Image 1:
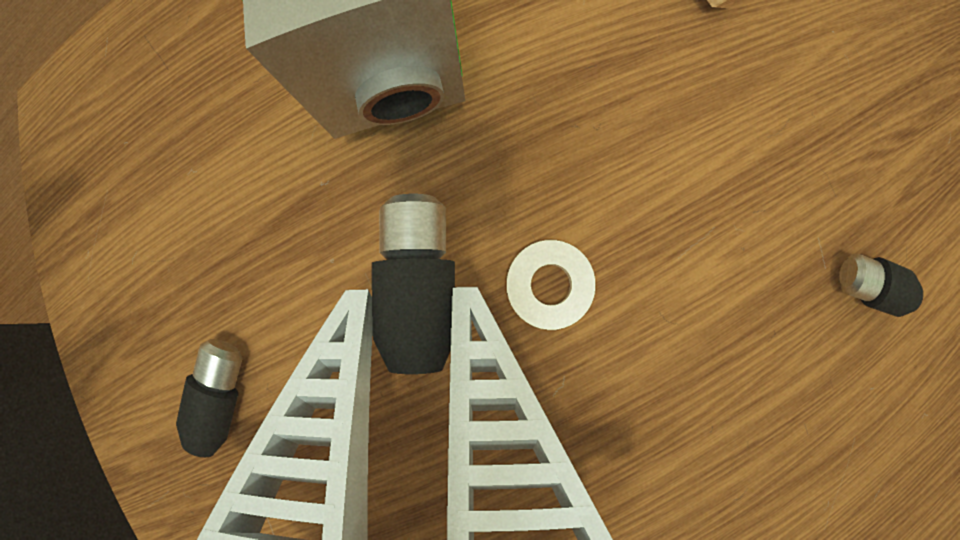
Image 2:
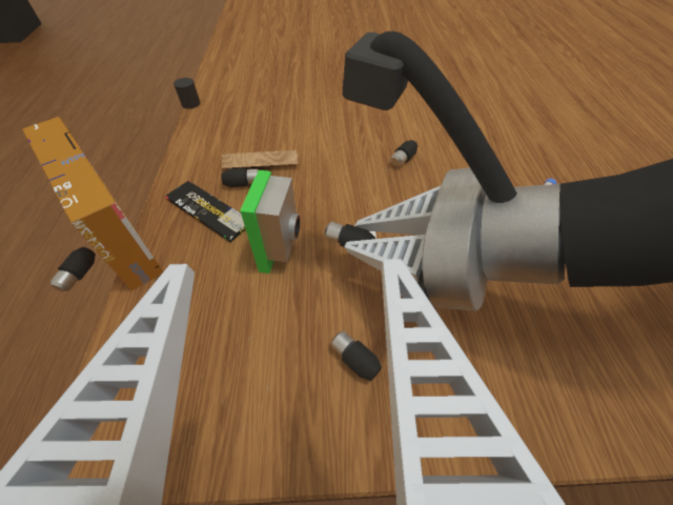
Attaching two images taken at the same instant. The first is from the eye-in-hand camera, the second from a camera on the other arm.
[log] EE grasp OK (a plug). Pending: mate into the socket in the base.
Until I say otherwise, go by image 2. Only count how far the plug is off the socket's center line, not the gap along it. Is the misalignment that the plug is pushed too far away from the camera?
No

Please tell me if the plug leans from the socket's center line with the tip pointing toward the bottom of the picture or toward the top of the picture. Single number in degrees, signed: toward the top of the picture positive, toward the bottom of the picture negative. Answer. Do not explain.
10

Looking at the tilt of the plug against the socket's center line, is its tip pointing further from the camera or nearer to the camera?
further

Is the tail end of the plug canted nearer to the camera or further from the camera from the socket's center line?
nearer
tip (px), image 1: (412, 198)
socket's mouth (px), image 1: (401, 105)
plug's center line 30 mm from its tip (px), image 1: (414, 337)
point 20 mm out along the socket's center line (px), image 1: (420, 182)
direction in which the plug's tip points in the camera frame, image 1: [-0.02, -1.00, 0.06]
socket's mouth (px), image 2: (297, 227)
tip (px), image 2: (327, 229)
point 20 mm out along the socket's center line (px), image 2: (322, 230)
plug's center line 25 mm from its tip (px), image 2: (357, 239)
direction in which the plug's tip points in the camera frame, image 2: [-0.92, -0.30, 0.23]
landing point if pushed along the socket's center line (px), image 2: (296, 225)
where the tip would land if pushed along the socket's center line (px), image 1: (389, 101)
